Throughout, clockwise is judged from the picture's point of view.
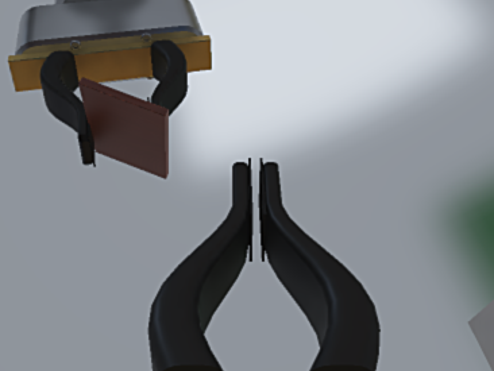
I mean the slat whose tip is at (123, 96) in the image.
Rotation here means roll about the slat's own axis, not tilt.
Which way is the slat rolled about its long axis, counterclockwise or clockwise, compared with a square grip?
Clockwise
